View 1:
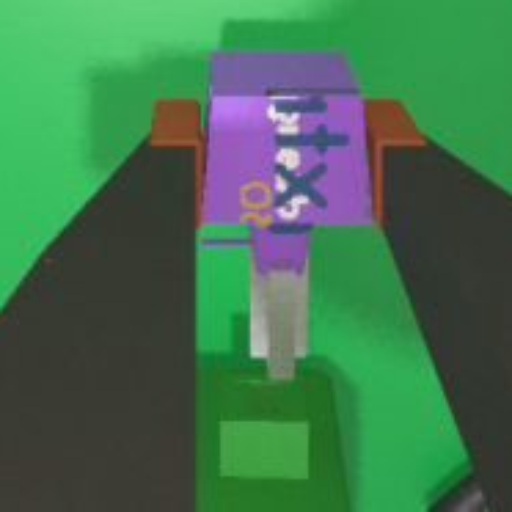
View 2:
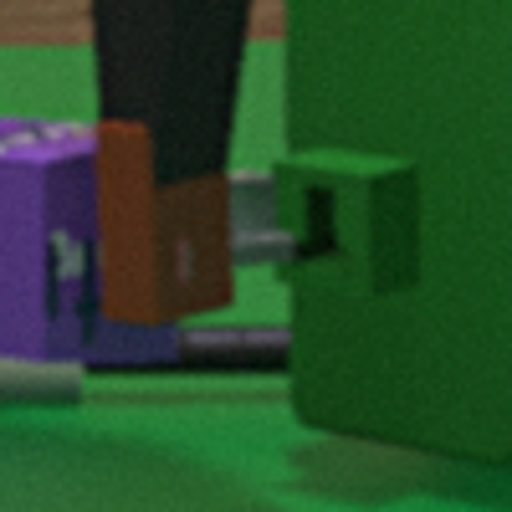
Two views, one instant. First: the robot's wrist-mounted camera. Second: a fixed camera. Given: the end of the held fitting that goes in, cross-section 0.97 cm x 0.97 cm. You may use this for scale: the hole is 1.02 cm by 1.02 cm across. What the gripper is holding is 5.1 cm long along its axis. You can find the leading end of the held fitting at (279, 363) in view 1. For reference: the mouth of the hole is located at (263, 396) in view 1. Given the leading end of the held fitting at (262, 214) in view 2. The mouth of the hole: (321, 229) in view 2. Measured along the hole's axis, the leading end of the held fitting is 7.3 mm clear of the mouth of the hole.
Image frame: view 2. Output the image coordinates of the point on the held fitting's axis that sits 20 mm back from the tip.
(148, 229)
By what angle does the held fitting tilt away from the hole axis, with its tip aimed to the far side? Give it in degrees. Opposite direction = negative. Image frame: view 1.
5
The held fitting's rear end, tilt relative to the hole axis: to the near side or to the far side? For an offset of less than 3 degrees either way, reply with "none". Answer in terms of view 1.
near side
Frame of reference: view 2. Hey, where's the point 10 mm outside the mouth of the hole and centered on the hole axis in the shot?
(266, 243)
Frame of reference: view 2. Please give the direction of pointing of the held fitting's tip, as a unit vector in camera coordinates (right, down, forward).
[0.69, 0.01, 0.72]
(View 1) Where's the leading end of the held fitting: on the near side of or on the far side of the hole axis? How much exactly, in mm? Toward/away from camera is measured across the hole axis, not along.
2.5 mm to the near side
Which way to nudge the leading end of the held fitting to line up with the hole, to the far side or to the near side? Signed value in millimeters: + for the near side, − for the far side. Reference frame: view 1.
-2.5
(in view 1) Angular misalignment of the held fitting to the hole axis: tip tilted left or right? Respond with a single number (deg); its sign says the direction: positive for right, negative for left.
0
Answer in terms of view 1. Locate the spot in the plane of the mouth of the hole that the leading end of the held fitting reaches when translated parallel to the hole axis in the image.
(279, 405)
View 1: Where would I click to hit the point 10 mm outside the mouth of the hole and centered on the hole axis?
(263, 338)
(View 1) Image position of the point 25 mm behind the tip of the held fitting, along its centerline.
(280, 220)
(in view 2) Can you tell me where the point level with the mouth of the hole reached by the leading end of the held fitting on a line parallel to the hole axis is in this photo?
(302, 204)
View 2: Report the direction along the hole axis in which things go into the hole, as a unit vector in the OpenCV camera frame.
[0.69, -0.08, 0.72]
